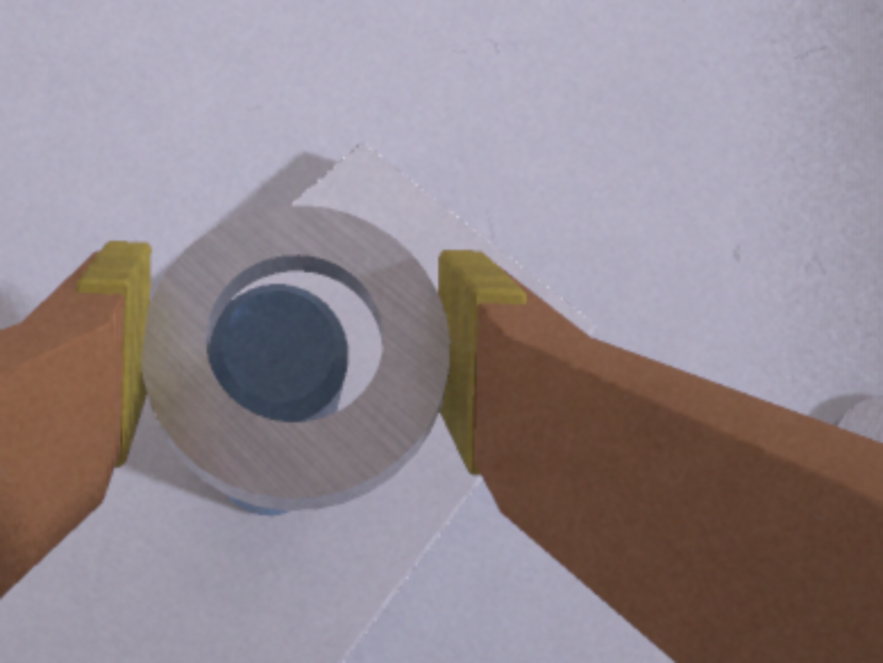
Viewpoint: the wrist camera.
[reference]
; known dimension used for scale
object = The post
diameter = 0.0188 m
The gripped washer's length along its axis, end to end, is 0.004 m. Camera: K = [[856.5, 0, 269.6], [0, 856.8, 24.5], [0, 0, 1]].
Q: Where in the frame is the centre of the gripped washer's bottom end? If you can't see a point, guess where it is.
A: (295, 348)
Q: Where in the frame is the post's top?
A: (278, 343)
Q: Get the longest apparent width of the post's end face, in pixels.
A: 113
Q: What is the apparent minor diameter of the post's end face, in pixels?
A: 110
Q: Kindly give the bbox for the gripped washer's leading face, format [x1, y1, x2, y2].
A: [146, 222, 447, 510]
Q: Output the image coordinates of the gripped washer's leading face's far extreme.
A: (308, 222)
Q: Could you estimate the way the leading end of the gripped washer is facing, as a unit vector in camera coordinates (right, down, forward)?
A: [0.06, 0.74, 0.67]
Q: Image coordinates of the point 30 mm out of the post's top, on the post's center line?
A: (289, 228)
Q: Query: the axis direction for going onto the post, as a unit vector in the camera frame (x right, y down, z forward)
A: [-0.03, 0.68, 0.73]
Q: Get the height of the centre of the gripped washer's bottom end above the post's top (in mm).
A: 3
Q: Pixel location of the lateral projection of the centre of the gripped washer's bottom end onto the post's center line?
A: (279, 333)
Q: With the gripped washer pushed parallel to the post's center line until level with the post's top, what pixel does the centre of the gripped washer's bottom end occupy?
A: (294, 358)
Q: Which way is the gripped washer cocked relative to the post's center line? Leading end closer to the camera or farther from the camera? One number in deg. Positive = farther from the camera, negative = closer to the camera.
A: -4
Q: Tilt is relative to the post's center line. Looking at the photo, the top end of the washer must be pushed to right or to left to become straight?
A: right
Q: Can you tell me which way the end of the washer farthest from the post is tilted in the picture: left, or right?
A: Left
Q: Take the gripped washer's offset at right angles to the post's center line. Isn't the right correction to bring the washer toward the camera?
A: No
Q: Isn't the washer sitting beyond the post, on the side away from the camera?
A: No
